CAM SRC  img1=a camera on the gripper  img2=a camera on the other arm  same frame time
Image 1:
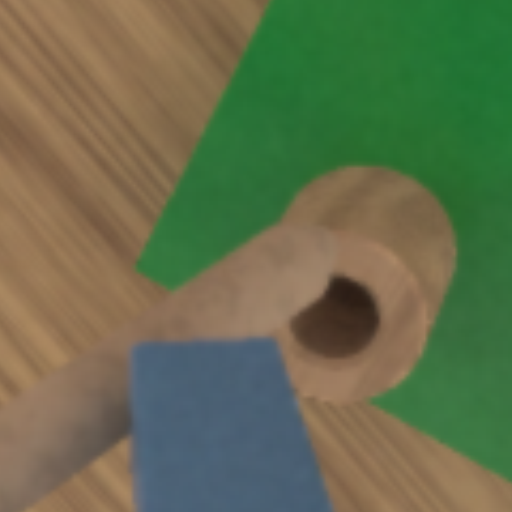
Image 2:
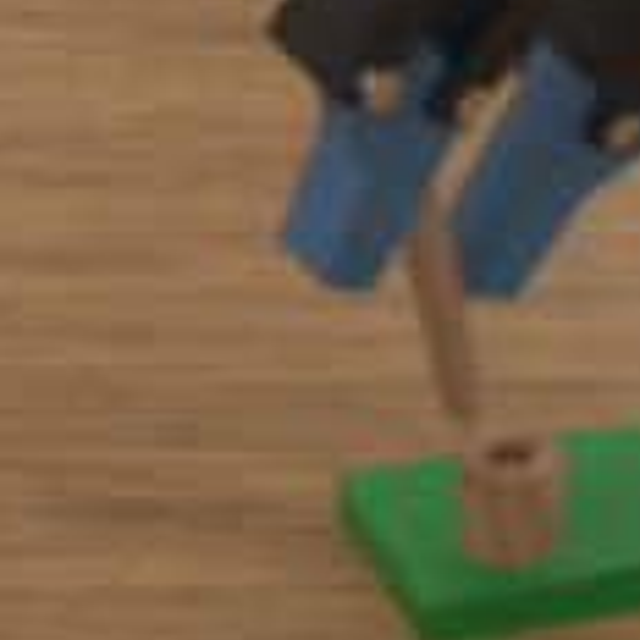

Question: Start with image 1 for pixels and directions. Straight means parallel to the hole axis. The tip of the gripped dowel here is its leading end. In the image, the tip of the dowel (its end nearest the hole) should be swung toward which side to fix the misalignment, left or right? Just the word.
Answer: left

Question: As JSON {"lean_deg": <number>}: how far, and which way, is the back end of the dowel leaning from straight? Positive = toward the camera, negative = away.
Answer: {"lean_deg": -13}

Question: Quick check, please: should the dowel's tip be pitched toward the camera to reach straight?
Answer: No

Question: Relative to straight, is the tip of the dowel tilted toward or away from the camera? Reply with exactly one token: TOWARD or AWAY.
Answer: TOWARD

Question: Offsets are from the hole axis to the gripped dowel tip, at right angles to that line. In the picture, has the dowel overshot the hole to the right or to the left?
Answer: It has overshot to the left.

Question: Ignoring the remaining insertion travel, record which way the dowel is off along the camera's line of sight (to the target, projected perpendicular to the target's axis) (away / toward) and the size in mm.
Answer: Toward, 6 mm
